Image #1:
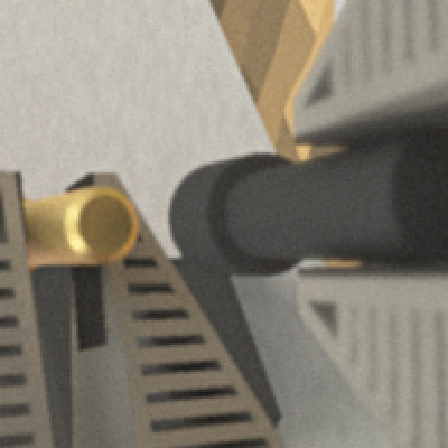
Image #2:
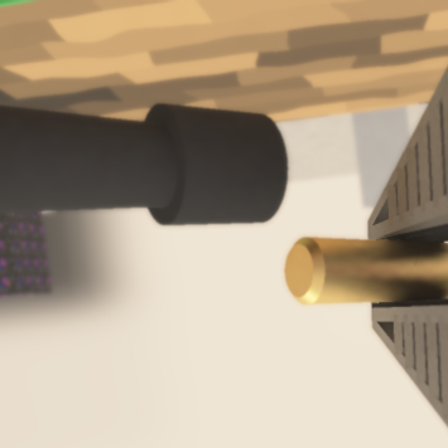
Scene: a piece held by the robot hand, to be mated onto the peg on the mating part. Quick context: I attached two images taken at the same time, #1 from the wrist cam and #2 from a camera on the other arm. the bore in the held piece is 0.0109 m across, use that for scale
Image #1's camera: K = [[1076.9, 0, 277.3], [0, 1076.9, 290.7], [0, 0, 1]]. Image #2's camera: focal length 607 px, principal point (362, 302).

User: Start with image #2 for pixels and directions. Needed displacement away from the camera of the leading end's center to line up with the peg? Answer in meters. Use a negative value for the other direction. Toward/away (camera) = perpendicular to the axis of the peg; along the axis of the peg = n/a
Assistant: -0.0028

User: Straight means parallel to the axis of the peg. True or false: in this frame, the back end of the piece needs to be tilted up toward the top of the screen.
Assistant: True

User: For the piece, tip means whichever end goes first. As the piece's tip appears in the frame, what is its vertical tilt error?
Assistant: Tip tilted up
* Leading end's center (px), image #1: (221, 219)
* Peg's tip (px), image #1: (105, 224)
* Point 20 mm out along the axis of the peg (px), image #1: (165, 217)
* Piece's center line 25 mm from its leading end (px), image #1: (304, 210)
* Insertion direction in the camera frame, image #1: [-0.49, -0.01, 0.87]
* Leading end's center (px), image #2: (260, 169)
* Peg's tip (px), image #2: (298, 270)
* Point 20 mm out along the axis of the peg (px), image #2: (163, 270)
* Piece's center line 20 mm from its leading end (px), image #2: (114, 164)
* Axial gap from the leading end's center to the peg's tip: 0.0053 m
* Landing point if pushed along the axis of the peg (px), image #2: (292, 173)
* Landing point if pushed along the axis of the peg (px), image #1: (204, 220)

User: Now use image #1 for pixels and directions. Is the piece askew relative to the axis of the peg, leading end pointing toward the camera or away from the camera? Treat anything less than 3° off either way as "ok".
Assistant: Away

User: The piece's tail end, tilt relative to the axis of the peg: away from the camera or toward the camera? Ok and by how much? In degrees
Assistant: Toward, 4.4°
